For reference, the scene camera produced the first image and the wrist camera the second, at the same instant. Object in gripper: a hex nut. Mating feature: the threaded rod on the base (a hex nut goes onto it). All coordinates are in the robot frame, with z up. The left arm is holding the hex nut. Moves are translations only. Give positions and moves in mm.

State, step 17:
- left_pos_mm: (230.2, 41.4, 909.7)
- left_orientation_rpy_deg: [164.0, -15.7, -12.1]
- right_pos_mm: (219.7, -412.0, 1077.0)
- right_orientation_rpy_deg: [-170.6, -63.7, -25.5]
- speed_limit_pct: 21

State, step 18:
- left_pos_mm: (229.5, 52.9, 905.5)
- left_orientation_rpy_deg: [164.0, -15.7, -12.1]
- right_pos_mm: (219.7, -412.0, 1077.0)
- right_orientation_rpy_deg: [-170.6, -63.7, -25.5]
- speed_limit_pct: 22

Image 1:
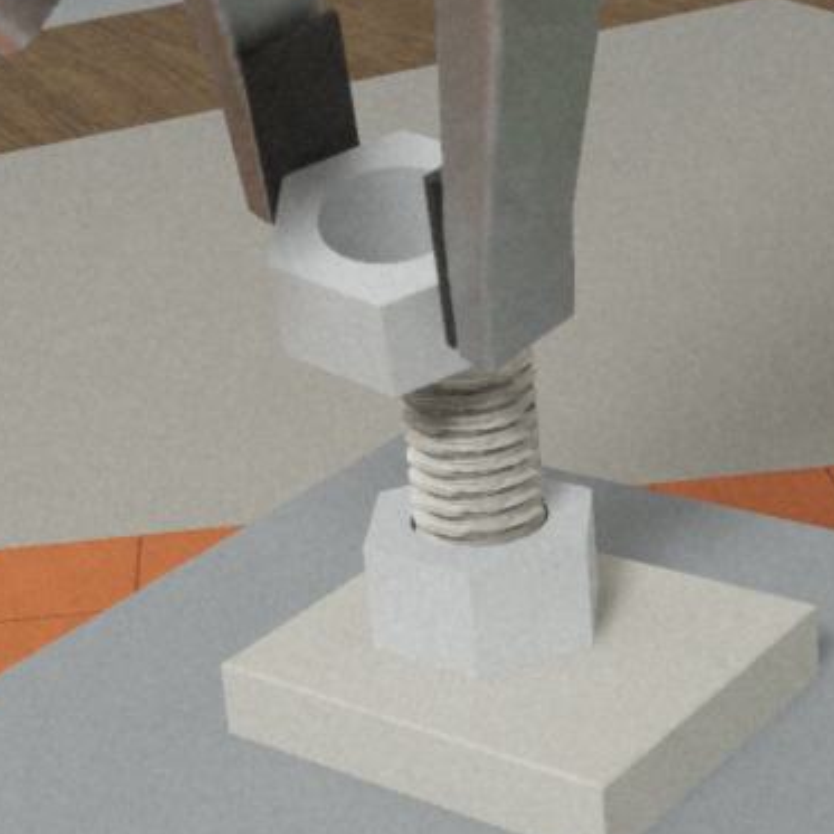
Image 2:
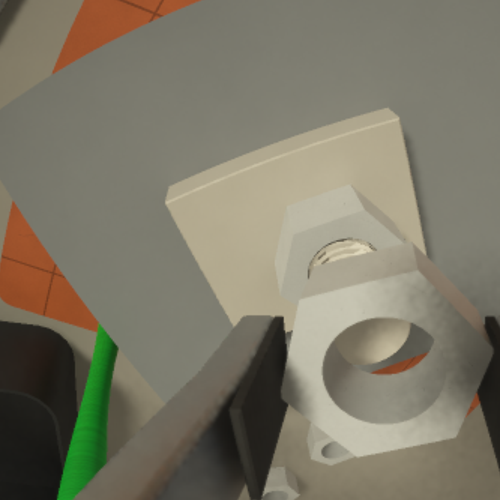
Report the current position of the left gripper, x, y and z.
(229.5, 52.9, 905.5)
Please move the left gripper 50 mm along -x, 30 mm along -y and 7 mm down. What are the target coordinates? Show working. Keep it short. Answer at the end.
Now at (229.5, 52.9, 905.5)
Move by (-50.0, -30.0, -7.0)
x: 229.5 - 50.0 = 179.5
y: 52.9 - 30.0 = 22.9
z: 905.5 - 7.0 = 898.5
Answer: (179.5, 22.9, 898.5)
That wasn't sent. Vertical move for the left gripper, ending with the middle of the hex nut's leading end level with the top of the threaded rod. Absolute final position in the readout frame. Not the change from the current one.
(229.5, 52.9, 893.7)
